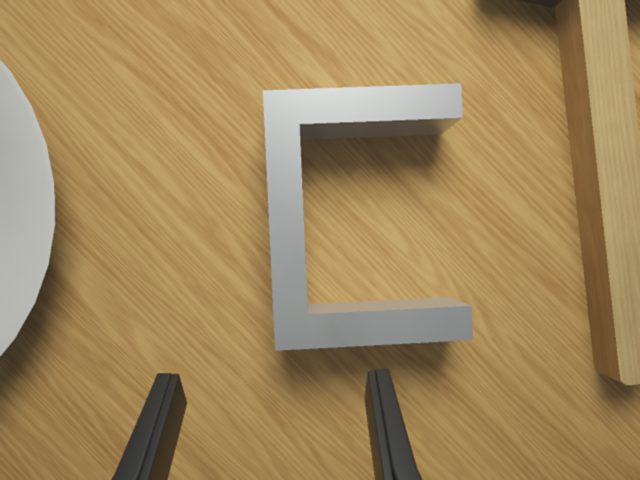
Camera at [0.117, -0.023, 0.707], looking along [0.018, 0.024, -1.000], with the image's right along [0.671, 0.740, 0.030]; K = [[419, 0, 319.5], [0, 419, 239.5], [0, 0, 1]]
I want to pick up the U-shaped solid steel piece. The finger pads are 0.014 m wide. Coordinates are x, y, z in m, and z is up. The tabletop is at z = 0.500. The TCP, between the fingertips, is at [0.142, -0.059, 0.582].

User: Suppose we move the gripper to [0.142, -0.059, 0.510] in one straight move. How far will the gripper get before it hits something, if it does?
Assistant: About 0.052 m
